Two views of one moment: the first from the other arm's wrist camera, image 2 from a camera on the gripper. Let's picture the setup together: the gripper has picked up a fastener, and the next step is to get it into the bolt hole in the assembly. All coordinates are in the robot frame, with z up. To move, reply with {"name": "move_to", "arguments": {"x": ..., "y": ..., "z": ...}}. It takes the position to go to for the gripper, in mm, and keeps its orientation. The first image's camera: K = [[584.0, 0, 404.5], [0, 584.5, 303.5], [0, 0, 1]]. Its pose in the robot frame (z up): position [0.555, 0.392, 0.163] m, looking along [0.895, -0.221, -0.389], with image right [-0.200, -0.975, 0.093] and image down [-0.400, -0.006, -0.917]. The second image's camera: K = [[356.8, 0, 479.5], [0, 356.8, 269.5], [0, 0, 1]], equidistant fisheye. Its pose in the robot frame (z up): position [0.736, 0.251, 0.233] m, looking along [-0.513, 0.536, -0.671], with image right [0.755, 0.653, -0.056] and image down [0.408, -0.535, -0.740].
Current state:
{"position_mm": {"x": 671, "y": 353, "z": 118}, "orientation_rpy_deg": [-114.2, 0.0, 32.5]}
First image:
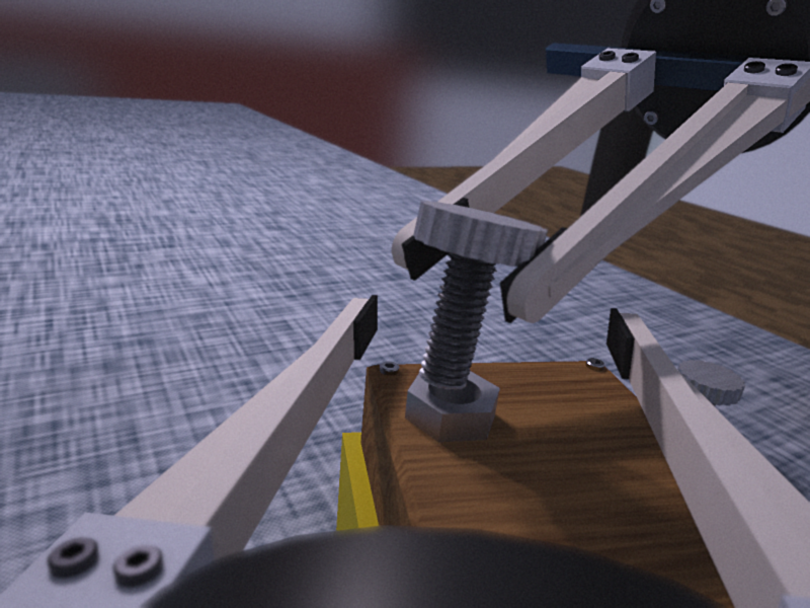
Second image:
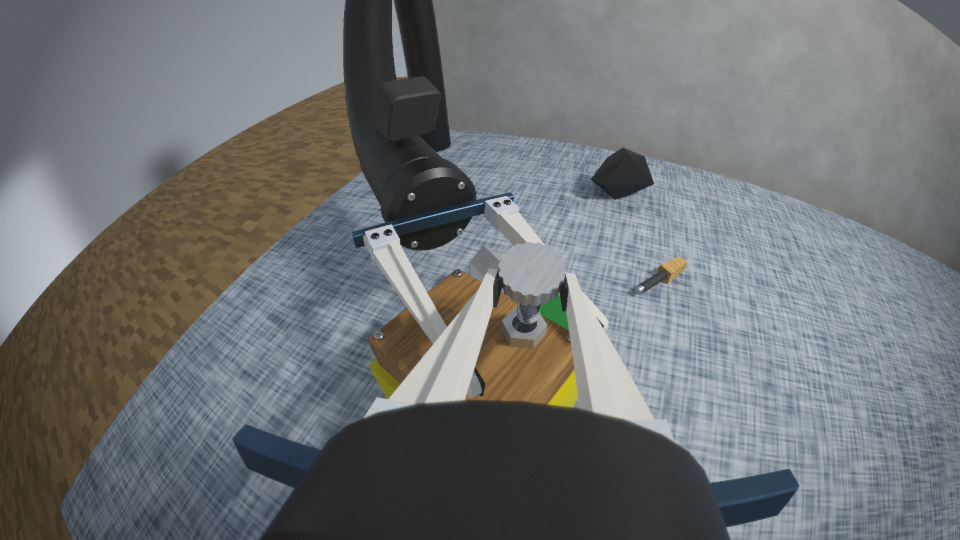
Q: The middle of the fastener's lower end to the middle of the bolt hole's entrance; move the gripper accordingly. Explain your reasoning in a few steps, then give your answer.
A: Now at {"x": 671, "y": 353, "z": 118}
Move by {"x": 1, "y": -4, "z": -3}
x: 671 + 1 = 672
y: 353 - 4 = 349
z: 118 - 3 = 115
Answer: {"name": "move_to", "arguments": {"x": 672, "y": 349, "z": 115}}
